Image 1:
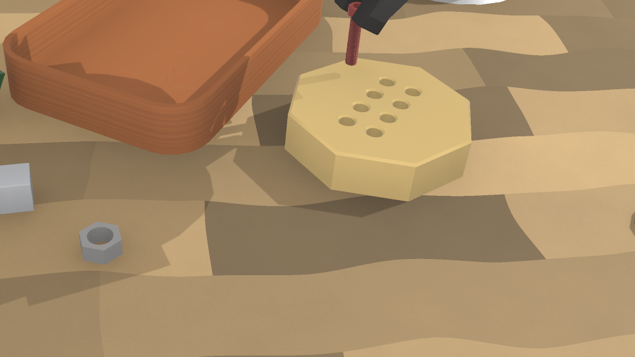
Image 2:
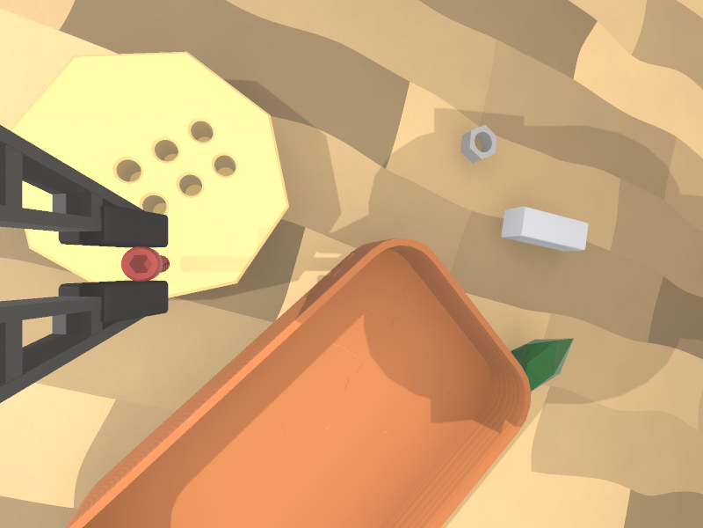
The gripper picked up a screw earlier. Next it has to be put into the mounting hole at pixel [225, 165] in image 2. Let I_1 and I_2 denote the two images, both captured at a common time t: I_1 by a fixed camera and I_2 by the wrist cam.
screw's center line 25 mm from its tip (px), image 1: (357, 9)
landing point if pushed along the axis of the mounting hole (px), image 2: (163, 264)
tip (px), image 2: (160, 264)
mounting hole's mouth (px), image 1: (347, 120)
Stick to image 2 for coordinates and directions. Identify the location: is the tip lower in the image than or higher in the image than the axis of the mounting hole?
lower
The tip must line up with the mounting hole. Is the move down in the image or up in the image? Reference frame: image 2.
up
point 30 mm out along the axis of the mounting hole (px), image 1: (357, 53)
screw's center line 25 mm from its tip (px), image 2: (142, 263)
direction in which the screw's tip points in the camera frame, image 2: [-0.32, 0.00, 0.95]
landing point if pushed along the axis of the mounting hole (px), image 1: (349, 73)
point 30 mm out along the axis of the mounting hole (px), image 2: (222, 133)
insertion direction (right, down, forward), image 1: [-0.10, 0.78, 0.62]
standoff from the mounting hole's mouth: 5.2 mm
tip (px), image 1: (350, 62)
